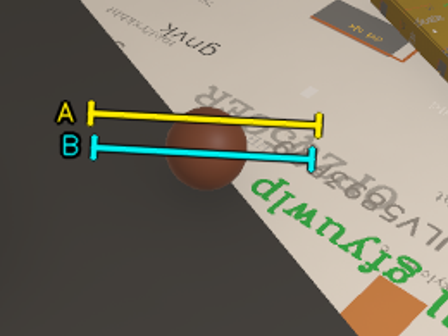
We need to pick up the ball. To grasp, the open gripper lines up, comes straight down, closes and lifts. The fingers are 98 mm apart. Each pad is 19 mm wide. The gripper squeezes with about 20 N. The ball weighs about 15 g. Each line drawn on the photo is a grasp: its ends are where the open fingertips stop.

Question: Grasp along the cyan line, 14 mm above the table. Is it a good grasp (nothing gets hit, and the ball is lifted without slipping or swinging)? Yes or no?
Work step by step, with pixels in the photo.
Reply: Open fingertips: [93, 147] and [311, 159]
Way in: clear.
The fingers overlap it by 23 mm from their tips.
Width at the pads: 36 mm
Once gripped, the pads press on it head-on.
Weight: about 15 g
Center of mass: [206, 149], 2 mm horizontally from the middle of where it's gripped
The pads can hold that.
Answer: Yes
